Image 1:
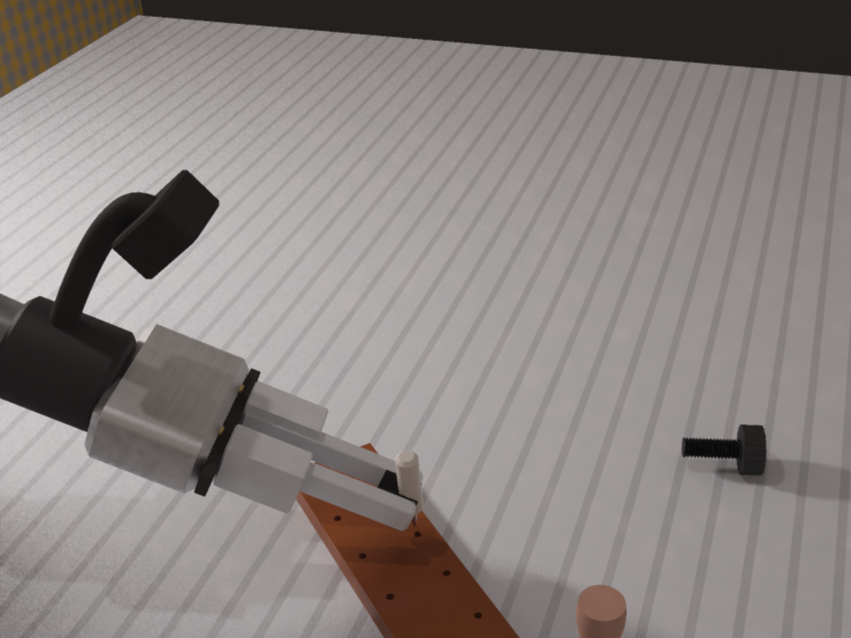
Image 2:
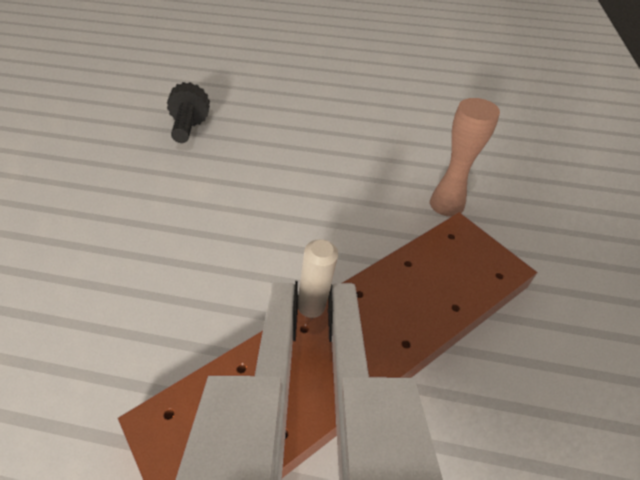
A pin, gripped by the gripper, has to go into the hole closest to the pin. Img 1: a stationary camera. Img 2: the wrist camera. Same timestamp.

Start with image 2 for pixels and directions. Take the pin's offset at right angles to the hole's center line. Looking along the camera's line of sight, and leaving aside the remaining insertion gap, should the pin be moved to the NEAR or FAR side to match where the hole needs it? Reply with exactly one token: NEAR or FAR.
FAR

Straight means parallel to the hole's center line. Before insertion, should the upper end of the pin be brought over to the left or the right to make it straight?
left

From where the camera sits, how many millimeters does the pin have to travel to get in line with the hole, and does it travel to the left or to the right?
1.5 mm, to the left

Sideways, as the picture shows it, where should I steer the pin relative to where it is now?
Further left

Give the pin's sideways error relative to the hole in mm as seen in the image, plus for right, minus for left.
+1.5 mm
